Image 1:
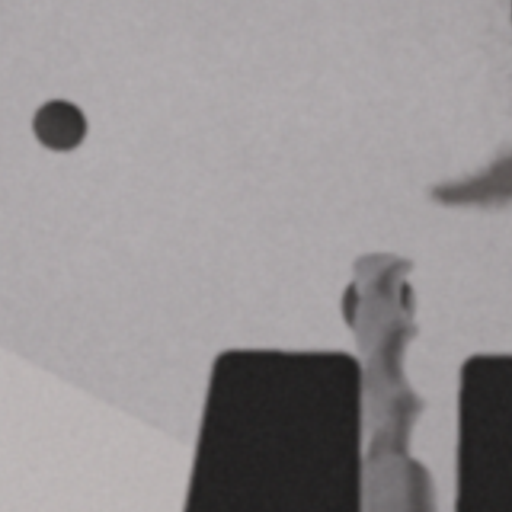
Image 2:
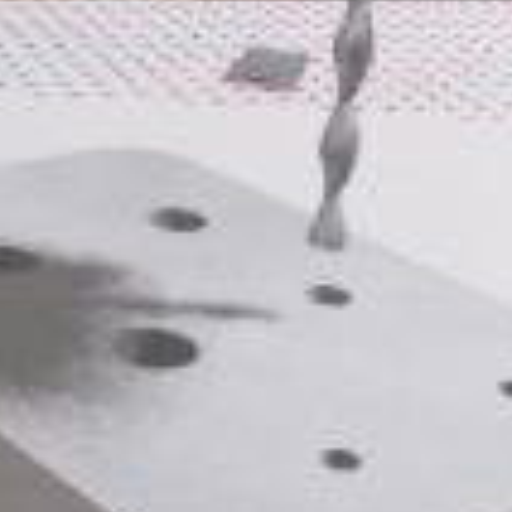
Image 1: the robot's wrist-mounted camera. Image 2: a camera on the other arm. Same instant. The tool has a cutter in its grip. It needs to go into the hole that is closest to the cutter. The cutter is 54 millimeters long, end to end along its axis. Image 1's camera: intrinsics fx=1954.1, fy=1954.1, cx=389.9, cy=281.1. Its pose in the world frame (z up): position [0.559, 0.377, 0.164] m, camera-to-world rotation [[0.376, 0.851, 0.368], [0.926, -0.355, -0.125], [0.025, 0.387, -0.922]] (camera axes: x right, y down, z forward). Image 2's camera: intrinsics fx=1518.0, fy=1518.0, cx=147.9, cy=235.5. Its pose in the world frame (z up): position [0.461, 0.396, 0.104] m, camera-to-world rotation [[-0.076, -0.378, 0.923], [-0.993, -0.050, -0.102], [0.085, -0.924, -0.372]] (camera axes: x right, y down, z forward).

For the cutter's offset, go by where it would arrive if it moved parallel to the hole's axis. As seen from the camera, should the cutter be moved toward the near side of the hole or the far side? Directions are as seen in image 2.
far
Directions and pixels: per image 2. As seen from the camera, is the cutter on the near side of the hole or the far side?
near
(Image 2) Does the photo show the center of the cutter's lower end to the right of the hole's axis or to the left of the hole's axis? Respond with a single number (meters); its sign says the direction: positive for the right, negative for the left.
-0.0011
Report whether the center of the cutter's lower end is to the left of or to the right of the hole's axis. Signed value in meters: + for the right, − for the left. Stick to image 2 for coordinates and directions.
-0.0011
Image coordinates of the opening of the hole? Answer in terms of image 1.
(378, 305)
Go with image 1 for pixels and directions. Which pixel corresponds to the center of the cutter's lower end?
(383, 265)
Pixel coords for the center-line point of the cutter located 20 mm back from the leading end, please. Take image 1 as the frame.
(391, 400)
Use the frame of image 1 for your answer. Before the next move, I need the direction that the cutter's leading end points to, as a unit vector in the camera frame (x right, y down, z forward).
[-0.02, -0.39, 0.92]
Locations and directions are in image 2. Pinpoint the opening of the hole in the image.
(329, 295)
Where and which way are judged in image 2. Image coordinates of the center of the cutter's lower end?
(325, 246)
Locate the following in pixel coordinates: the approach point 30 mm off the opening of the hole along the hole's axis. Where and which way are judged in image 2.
(366, 29)
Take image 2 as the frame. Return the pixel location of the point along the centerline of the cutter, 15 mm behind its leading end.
(344, 108)
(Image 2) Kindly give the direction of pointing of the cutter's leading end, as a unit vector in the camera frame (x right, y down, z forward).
[-0.09, 0.92, 0.37]
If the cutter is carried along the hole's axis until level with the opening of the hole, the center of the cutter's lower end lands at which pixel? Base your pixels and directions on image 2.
(315, 317)
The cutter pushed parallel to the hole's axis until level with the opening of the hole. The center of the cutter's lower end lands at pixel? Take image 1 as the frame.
(381, 220)
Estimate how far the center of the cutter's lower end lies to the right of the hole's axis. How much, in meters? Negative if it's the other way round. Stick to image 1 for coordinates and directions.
0.0005
